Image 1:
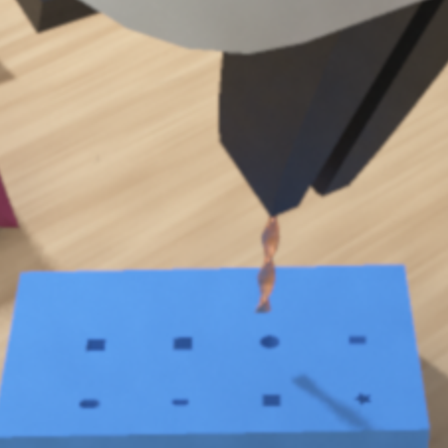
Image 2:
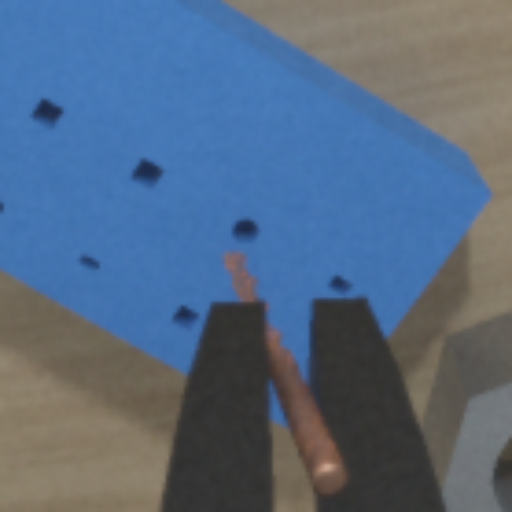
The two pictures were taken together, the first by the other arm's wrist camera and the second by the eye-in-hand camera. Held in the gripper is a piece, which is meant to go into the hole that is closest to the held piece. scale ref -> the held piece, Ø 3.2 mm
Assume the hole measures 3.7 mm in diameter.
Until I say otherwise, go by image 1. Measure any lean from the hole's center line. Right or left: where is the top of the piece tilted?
right
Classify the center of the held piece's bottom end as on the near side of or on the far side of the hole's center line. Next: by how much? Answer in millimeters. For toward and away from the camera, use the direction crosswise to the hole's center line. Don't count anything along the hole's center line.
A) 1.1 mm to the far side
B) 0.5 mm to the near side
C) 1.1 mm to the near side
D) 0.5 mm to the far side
C
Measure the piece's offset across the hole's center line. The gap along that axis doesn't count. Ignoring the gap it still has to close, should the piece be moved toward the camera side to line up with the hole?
No
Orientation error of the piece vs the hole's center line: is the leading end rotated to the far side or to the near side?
near side
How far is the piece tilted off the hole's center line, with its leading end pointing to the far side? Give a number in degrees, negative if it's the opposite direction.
-6.6
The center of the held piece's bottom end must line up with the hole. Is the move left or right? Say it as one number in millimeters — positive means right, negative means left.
1.2
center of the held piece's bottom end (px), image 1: [262, 311]
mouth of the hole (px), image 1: [269, 341]
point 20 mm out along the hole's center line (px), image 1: [269, 251]
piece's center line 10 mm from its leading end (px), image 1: [267, 261]
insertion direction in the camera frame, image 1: [0.04, 0.76, 0.65]
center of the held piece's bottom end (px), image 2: [234, 257]
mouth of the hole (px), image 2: [245, 231]
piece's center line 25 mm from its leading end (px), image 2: [268, 338]
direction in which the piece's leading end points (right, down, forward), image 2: [-0.12, -0.13, 0.98]
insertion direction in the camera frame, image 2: [0.02, -0.18, 0.98]
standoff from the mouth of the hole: 7.9 mm
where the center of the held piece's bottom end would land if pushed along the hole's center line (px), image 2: [234, 233]
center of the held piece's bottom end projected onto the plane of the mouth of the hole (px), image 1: [263, 345]
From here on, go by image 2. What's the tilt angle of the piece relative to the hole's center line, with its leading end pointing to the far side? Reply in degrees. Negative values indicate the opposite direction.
2.2
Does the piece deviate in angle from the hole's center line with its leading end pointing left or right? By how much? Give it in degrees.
8.3 degrees left
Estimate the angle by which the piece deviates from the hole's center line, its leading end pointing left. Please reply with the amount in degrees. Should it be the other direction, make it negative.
8.3
